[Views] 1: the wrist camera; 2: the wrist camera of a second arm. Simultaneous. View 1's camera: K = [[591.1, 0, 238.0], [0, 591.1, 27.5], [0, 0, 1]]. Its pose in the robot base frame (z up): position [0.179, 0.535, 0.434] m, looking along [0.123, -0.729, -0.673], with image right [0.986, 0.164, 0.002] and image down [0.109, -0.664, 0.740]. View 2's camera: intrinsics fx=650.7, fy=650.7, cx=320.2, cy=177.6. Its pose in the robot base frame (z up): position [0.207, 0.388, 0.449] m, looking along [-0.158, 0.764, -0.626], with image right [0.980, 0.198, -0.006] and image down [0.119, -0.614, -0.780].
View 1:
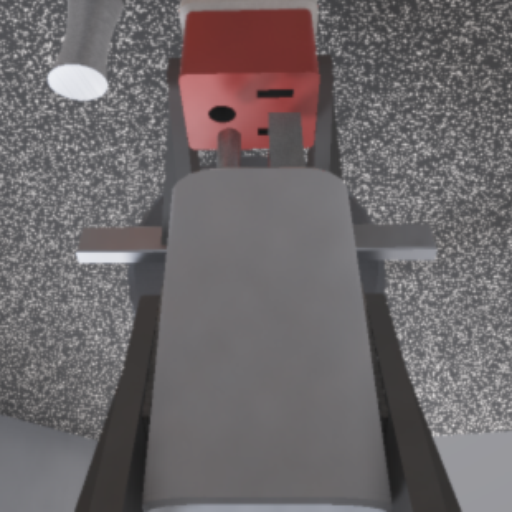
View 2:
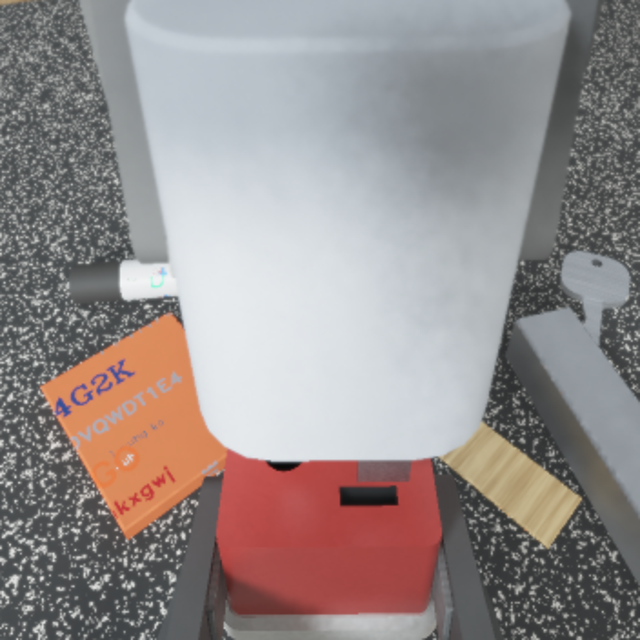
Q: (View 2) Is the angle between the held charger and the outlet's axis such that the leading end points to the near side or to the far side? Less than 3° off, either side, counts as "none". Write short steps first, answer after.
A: Leading end at (340, 432)
50 mm back along its center line: (342, 91)
If it were straight, that would be at (342, 90)
The difference has a component of 1.4 px to the near side
At about 5.24 px/mm, that's 1.4 / 5.24 = 0.3 mm
Its back end leans asin(0.3 / 50) = 0° that way
Final answer: none
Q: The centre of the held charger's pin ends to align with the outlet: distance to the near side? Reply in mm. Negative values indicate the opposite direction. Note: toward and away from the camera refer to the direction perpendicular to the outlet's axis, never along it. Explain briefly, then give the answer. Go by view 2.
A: View 2: leading end at (340, 432), outlet at (328, 450)
View 1: leading end at (258, 133), outlet at (250, 113)
Let g be the gap along the axis, d the offset away from view 2's camera, and s the offset to the right in view 2
s ≈ 1.6 mm
In view 2 it looks 2.2 mm out along the axis: 0.54 g + 0.84 d - 0.01 s = 2.2
In view 1 it looks 3.9 mm out along the axis: 0.79 g - 0.62 d = 3.9
Solving: g = 4.7 mm, d = -0.4 mm
Final answer: -0.4
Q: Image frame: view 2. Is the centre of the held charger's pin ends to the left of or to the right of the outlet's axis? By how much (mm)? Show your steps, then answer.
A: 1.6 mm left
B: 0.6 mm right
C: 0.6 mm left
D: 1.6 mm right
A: Leading end at (340, 432), outlet at (328, 450)
Gap along the axis ≈ 4.7 mm
Pushed straight in, it lands at (339, 453)
Its miss has a component of 11.8 px right
Scale that way ≈ 7.37 px/mm
Offset = 11.8 / 7.37 = 1.6 mm
Final answer: D
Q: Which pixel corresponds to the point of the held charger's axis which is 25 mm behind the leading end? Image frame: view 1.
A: (260, 252)
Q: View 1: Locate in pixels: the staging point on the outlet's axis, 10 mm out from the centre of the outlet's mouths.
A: (250, 154)
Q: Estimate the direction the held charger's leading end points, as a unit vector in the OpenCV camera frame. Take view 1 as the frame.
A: [0.01, -0.69, 0.72]
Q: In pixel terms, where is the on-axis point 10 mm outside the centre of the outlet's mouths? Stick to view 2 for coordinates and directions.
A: (327, 404)
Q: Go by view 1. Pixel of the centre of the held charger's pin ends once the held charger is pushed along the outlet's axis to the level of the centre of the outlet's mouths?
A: (257, 114)
